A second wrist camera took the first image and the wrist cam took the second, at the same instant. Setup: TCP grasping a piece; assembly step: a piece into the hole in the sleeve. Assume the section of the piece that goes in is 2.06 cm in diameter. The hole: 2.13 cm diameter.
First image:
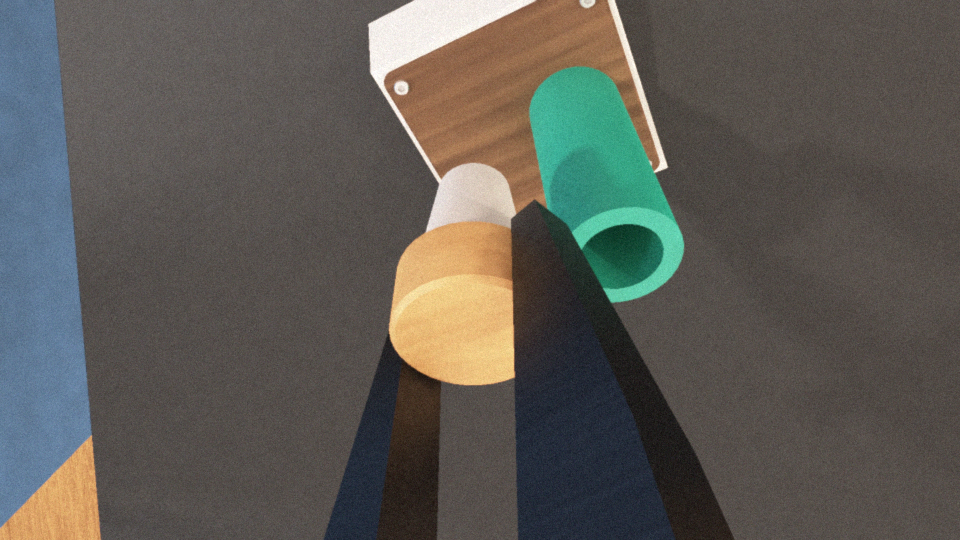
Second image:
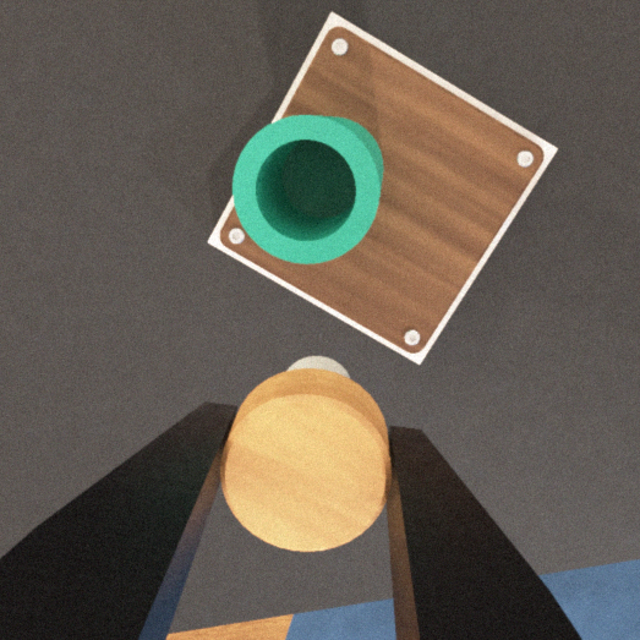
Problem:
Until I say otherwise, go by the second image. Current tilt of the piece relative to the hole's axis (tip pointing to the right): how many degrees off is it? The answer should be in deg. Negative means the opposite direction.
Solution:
-2.8

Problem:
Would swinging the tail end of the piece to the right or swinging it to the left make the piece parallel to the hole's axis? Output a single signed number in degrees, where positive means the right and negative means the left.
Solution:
-2.8

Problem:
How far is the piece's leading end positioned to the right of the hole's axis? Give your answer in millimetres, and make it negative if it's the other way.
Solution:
2.3

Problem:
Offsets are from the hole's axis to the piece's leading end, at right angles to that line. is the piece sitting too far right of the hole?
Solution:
yes

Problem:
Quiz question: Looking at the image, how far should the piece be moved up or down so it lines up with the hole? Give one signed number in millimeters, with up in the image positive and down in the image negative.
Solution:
+43.1 mm

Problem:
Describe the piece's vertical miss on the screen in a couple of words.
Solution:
Too far down
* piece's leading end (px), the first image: (473, 193)
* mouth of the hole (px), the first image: (620, 257)
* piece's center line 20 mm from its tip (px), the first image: (473, 253)
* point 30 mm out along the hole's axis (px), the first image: (649, 348)
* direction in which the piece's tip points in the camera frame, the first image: [0.00, -0.69, 0.73]
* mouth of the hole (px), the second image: (305, 191)
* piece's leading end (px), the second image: (316, 390)
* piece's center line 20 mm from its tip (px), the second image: (312, 426)
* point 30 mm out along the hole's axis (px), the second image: (287, 206)
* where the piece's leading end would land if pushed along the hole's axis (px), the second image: (318, 385)
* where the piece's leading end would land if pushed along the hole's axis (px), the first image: (473, 184)
